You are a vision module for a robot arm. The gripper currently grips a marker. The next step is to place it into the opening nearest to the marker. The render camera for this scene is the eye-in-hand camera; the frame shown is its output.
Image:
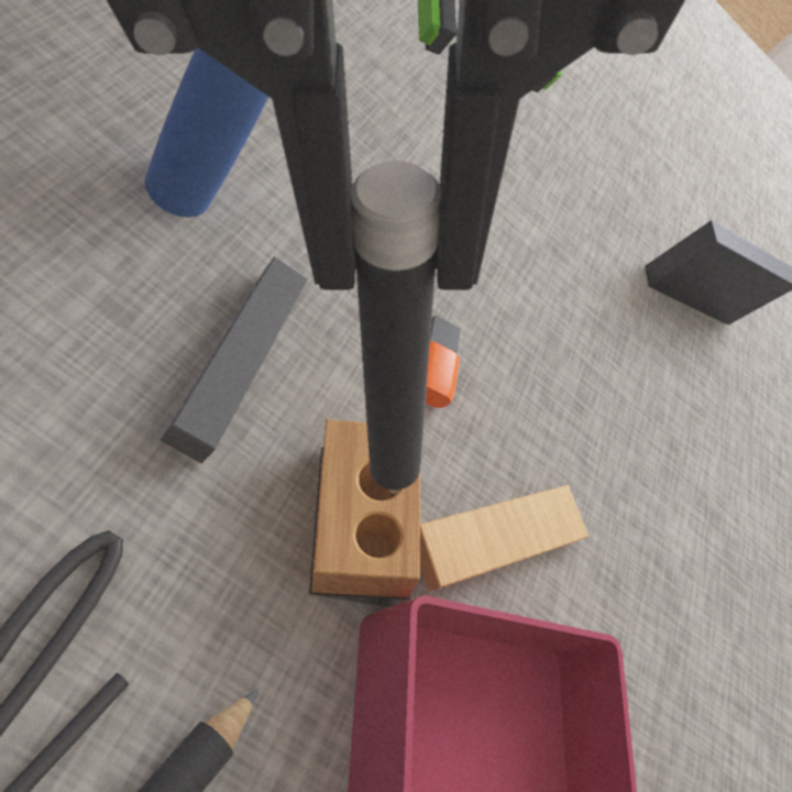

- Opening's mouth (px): [378, 534]
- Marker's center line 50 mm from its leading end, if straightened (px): [420, 419]
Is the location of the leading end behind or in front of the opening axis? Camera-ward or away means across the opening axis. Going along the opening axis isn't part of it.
Behind
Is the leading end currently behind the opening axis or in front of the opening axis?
Behind
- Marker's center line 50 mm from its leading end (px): [395, 412]
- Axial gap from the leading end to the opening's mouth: 0.0358 m
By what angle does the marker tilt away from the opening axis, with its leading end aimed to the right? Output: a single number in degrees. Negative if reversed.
7.3
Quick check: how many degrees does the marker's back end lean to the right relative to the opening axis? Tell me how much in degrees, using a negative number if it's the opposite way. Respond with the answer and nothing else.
-7.3
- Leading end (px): [394, 492]
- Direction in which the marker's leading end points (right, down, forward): [0.00, 0.51, 0.86]
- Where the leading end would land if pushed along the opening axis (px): [382, 529]
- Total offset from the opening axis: 0.0024 m
